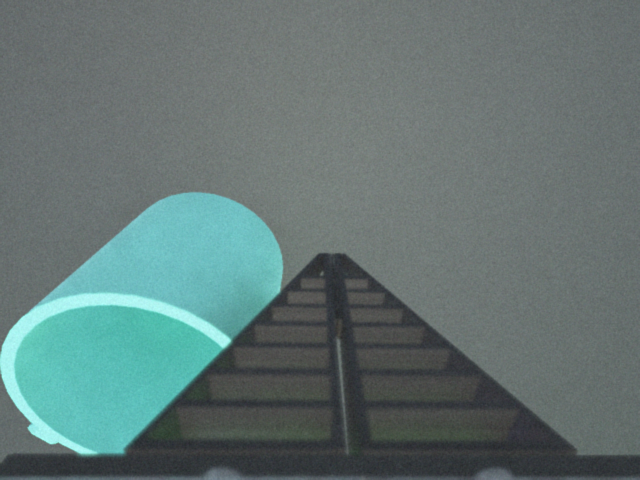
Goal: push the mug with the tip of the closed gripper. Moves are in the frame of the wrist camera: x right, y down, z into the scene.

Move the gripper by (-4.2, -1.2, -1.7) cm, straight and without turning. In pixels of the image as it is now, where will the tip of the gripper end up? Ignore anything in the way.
(177, 223)

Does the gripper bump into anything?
No.
